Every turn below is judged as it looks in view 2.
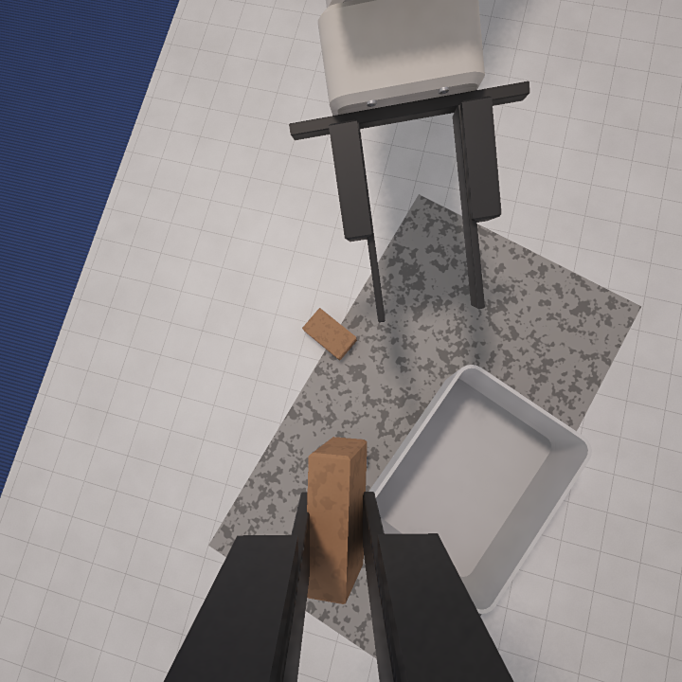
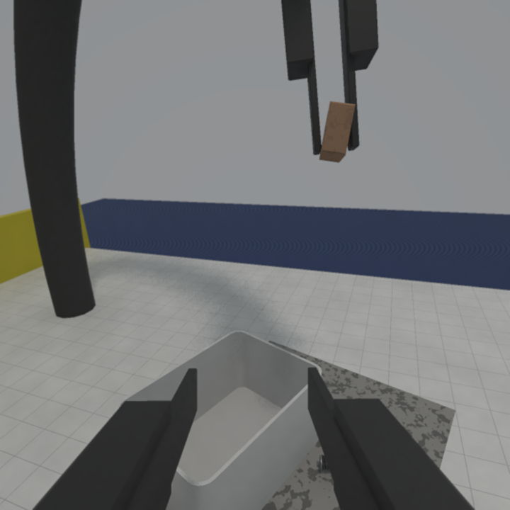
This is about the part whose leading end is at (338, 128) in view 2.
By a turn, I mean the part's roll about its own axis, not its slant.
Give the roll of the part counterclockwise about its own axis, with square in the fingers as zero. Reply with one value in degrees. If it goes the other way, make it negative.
-15
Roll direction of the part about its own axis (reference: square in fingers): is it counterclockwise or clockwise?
clockwise
